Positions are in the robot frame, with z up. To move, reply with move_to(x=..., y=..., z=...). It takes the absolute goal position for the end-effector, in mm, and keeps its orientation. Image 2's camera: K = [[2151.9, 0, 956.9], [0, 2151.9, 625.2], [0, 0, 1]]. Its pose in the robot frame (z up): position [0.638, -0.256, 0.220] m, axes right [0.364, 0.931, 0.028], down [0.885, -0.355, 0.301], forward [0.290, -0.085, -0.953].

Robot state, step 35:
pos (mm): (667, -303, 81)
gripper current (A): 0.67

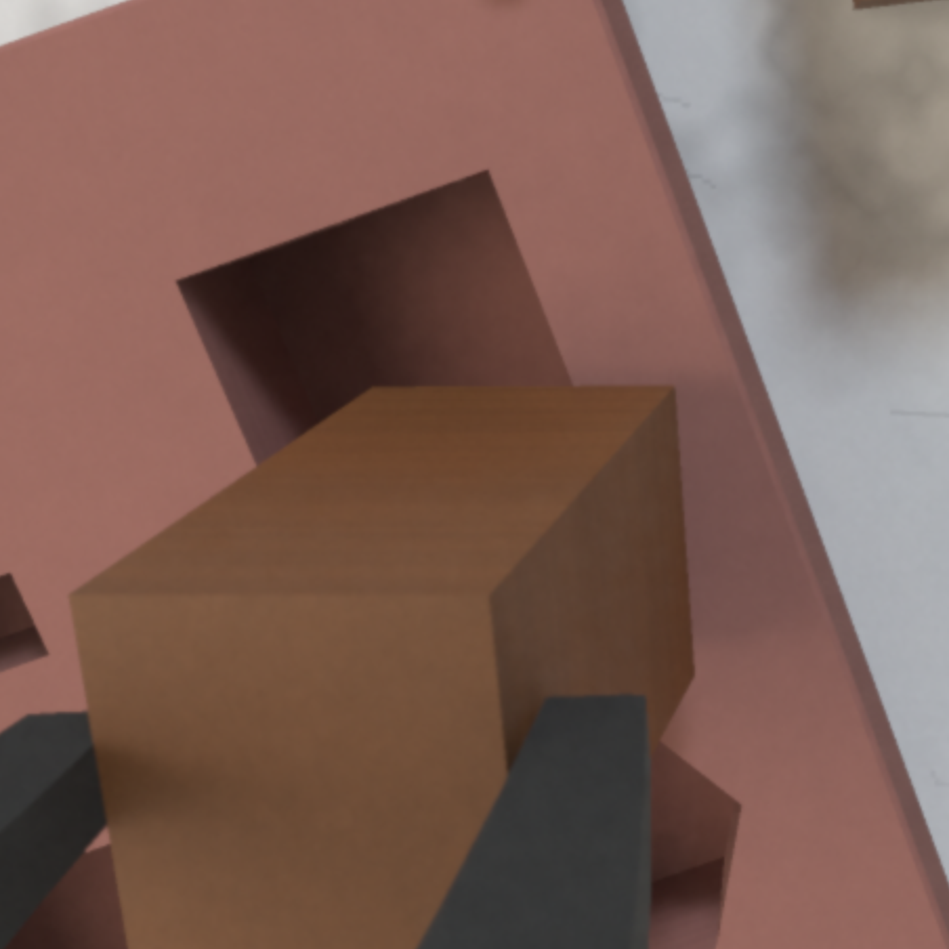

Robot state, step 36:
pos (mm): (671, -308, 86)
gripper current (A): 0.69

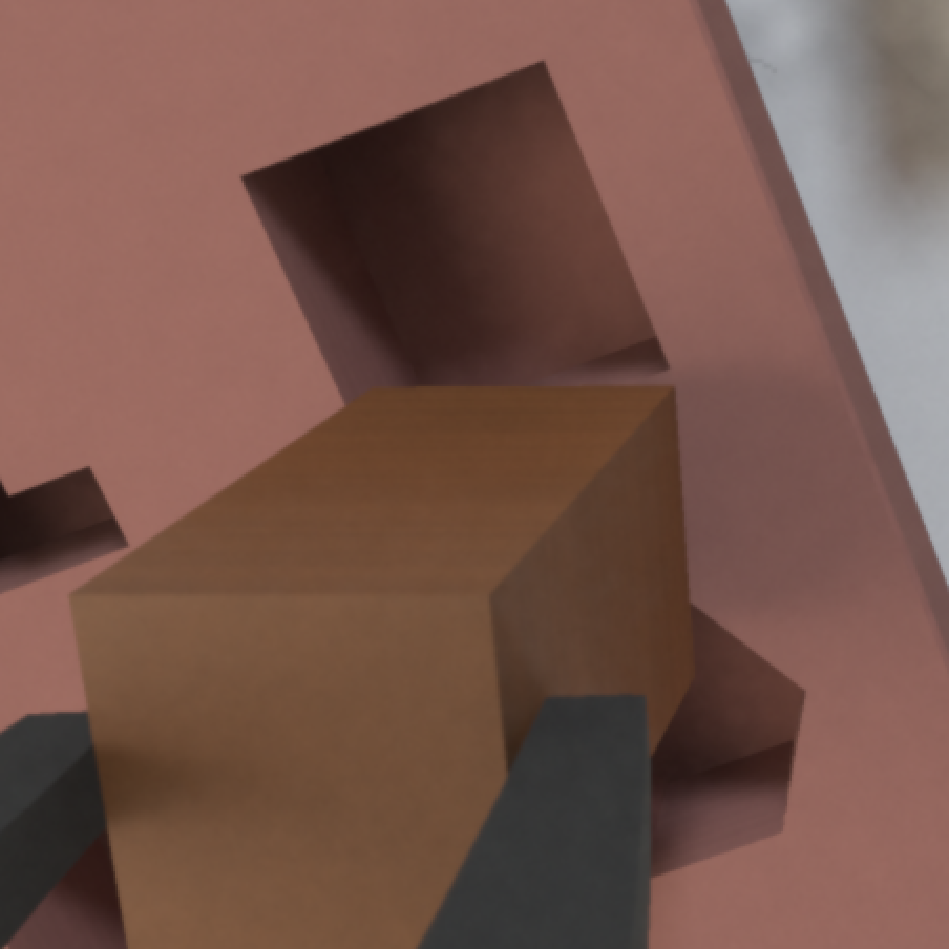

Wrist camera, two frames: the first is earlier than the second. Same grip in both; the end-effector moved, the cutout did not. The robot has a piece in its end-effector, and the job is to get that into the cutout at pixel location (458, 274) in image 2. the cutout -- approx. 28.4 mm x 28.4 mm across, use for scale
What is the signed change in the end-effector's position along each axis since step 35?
(4, -5, 5)
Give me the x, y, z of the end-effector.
(671, -308, 86)
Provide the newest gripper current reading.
0.69 A
